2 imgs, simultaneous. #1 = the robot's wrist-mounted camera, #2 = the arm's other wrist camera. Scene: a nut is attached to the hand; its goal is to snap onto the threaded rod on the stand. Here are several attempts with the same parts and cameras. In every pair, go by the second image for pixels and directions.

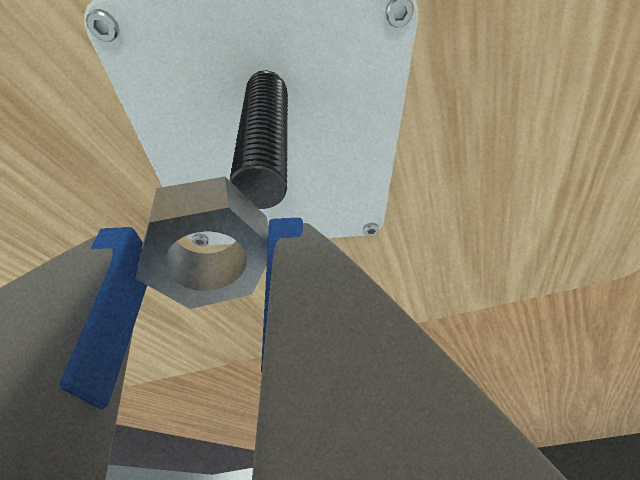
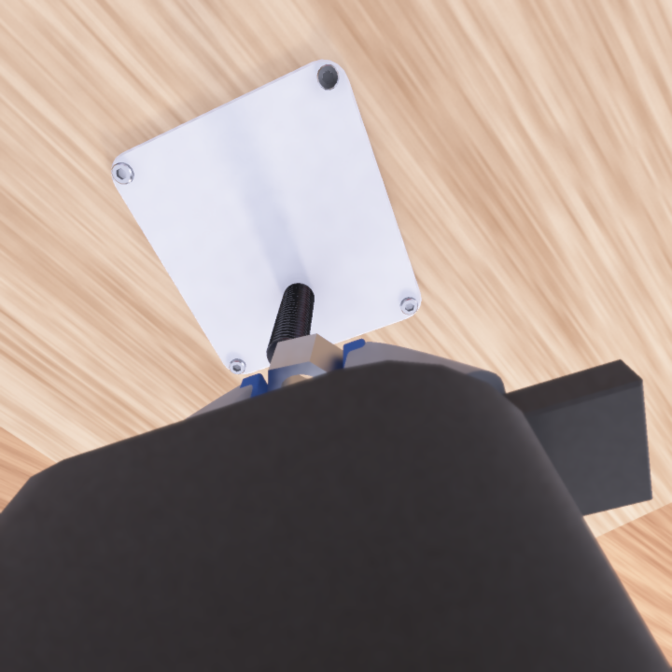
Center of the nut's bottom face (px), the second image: (313, 363)
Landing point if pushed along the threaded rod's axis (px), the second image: (314, 345)

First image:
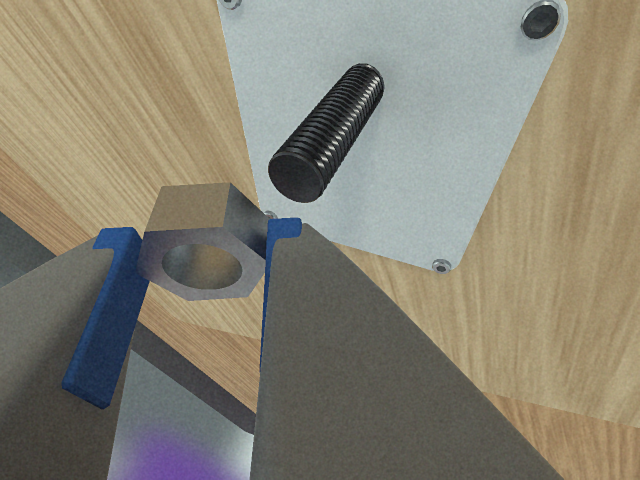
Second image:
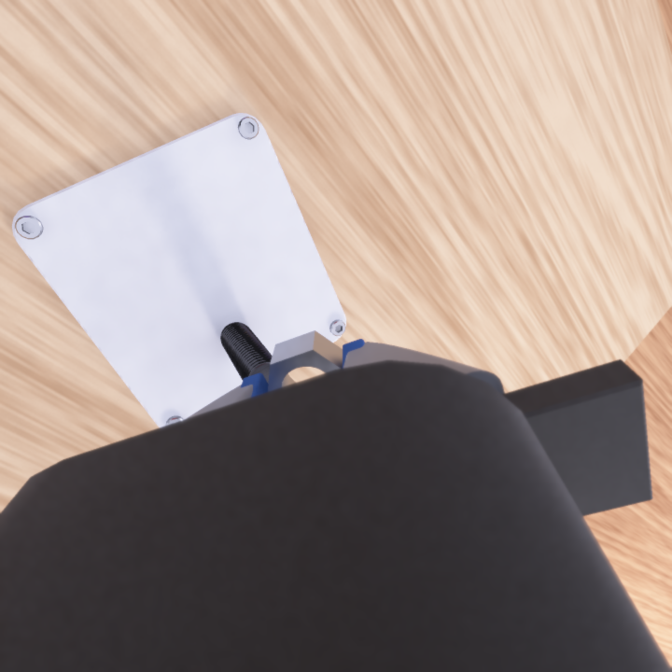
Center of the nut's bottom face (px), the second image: (310, 366)
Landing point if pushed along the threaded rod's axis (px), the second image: (294, 351)

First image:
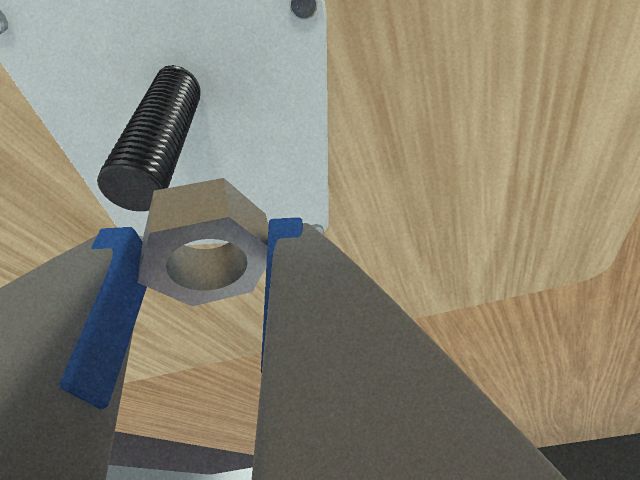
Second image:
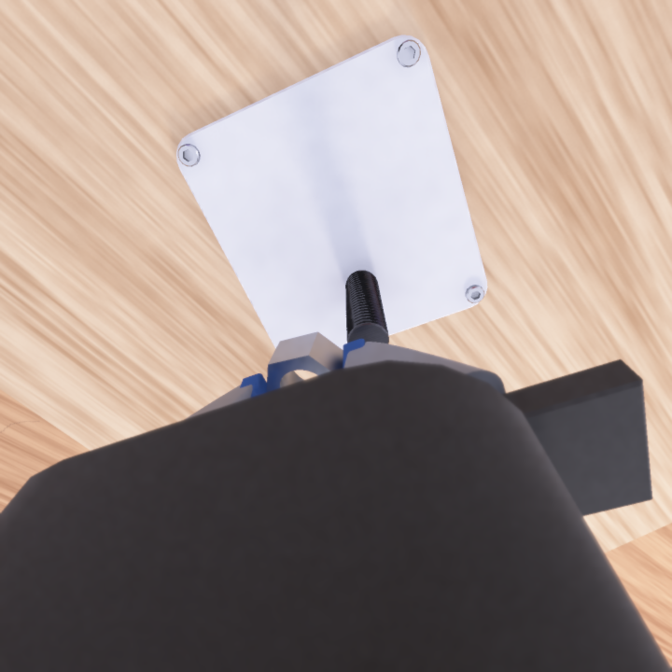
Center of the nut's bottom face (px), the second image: (314, 364)
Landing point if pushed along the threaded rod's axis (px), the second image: (315, 350)
